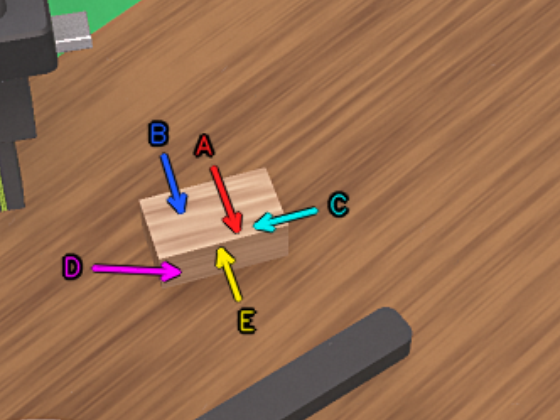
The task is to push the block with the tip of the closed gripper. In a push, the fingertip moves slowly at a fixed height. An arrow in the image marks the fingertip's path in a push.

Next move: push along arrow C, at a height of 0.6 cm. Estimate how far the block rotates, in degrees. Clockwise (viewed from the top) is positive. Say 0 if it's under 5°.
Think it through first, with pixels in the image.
The push goes from (314, 210) to (257, 225).
In the image, it goes mostly left.
The center of mass is at (214, 227). Projected to the push's height, it's at (214, 236).
The push's line passes through the center of mass.
Pushing left, through the center of mass, slides it with almost no turn.
Answer: 0
